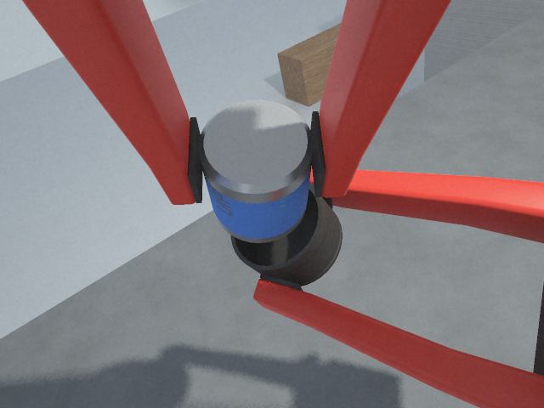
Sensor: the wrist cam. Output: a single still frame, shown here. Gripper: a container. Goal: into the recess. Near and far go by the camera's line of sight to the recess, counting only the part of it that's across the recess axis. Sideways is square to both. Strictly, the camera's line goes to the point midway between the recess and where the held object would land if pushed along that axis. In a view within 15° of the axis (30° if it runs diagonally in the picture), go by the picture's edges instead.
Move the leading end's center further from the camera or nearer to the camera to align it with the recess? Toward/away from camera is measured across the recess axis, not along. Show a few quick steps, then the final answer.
Leading end at (259, 202), recess at (274, 220)
Gap along the axis ≈ 9.2 mm
Pushed straight in, it lands at (270, 212)
Its miss has a component of 8.9 px further from the camera
Scale that way ≈ 1.93 px/mm
Offset = 8.9 / 1.93 = 4.6 mm
So: nearer
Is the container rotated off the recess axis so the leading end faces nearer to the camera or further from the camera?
further
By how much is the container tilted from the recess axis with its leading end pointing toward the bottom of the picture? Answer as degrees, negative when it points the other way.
19
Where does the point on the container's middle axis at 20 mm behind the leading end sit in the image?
(258, 175)
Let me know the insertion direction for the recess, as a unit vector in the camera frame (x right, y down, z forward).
[0.47, 0.44, 0.77]
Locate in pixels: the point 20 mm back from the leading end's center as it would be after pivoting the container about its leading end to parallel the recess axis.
(233, 177)
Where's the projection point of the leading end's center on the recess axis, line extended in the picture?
(263, 211)
